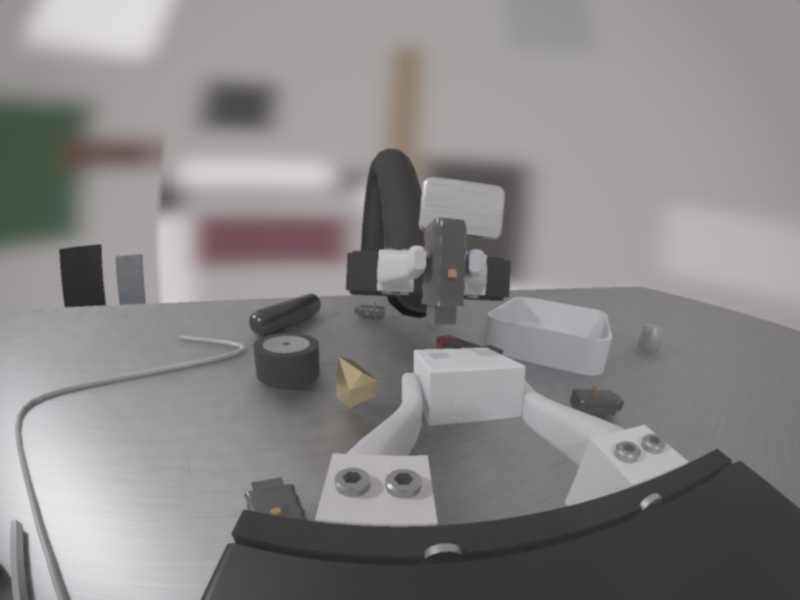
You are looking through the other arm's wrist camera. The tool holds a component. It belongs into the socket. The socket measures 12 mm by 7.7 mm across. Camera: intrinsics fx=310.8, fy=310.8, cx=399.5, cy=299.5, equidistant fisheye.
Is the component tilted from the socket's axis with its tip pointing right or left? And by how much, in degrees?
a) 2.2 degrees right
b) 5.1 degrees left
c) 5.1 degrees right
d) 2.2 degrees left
d
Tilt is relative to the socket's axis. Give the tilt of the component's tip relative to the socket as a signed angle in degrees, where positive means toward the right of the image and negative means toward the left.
-2.2°
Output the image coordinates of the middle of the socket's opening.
[441, 355]
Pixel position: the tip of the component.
[440, 323]
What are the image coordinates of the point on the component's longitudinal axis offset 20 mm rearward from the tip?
[443, 263]
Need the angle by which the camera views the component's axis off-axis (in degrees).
85.1
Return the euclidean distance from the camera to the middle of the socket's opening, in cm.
10.4 cm
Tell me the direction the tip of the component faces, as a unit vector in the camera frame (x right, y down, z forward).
[-0.04, 1.00, 0.02]
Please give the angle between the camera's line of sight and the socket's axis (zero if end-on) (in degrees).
78.6
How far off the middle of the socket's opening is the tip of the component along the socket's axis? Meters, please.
0.0107 m
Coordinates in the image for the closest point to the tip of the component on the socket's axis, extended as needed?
[441, 323]
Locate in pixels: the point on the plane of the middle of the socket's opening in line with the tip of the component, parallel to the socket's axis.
[440, 354]
